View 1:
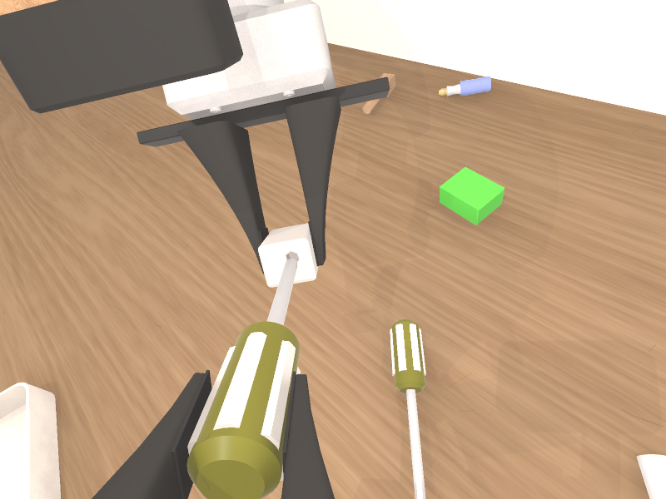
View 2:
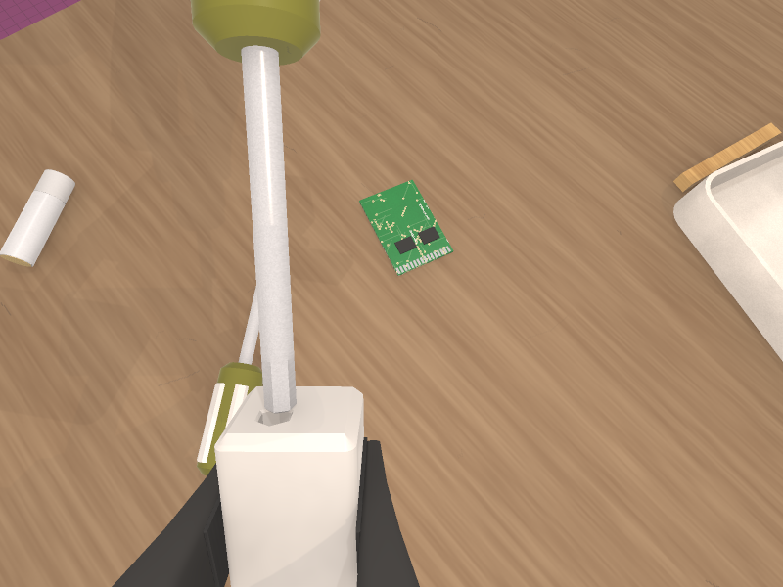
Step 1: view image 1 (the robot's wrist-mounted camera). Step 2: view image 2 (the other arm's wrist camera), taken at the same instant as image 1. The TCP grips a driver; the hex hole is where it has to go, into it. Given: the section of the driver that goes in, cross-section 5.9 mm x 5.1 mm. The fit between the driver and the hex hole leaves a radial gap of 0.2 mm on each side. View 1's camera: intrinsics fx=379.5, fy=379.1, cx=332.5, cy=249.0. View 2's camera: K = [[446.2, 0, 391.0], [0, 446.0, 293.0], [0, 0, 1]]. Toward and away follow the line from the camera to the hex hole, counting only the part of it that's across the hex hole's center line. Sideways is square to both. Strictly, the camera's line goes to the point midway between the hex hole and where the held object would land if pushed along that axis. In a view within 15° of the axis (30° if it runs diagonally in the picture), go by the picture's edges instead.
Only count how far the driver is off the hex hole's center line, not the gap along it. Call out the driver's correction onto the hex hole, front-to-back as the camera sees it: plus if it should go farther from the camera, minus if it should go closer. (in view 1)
-2.2 mm
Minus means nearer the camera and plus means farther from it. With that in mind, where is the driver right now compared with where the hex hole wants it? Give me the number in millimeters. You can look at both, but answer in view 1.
+2.2 mm
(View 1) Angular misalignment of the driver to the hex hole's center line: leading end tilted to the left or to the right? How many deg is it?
Left, 3°
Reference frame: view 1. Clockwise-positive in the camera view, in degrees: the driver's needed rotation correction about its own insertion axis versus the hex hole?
-11°
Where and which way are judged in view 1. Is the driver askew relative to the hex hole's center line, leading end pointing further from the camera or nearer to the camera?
Nearer
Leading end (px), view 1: (291, 263)
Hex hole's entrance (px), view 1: (292, 258)
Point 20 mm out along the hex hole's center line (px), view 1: (285, 273)
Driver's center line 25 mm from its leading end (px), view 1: (284, 288)
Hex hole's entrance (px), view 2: (274, 415)
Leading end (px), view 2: (280, 407)
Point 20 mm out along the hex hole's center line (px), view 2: (266, 311)
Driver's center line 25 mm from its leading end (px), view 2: (273, 276)
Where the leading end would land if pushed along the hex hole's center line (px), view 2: (280, 409)
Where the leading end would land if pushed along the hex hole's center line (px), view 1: (291, 262)
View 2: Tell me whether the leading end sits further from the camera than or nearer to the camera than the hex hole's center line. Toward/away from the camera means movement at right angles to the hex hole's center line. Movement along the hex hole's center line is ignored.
Further
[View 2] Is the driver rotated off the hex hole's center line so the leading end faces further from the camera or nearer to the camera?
Nearer
